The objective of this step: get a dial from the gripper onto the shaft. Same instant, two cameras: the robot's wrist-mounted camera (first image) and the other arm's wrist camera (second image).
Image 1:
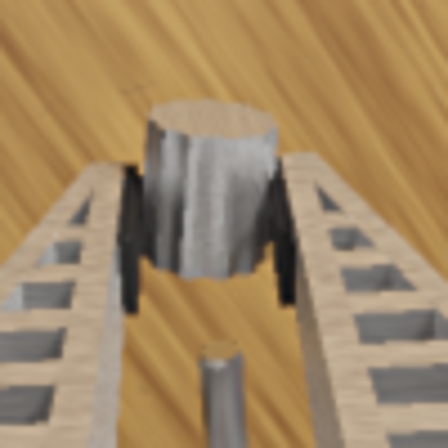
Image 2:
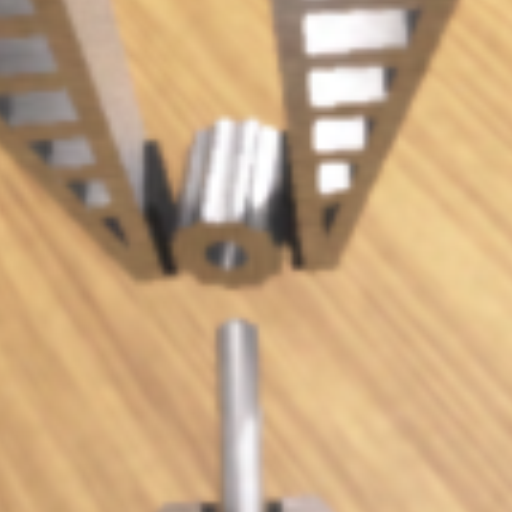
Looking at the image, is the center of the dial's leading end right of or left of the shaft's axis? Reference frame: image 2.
Left
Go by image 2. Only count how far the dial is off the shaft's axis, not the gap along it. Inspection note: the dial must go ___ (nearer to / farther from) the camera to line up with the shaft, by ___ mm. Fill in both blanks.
Nearer to, 2.6 mm
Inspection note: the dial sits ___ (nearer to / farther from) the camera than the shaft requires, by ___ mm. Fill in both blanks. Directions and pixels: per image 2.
Farther from, 2.6 mm
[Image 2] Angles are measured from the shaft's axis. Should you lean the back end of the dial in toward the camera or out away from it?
toward
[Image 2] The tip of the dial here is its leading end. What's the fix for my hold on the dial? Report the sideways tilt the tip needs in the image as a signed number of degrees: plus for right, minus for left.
8°
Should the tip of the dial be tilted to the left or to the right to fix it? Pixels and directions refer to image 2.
The tip should be tilted to the right.
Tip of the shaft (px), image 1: (219, 350)
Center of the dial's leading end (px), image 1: (202, 252)
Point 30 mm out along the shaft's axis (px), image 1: (204, 133)
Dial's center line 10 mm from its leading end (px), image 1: (207, 177)
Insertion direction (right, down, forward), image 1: [0.06, 0.95, 0.29]
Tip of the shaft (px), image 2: (236, 326)
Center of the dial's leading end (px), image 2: (226, 255)
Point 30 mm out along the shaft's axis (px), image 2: (231, 142)
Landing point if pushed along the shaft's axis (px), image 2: (228, 336)
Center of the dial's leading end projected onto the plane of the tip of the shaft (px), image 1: (208, 340)
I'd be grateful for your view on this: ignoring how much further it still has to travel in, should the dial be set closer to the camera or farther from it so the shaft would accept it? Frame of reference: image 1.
closer
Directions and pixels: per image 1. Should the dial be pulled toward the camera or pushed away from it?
pulled
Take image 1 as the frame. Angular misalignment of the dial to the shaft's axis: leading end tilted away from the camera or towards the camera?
Towards
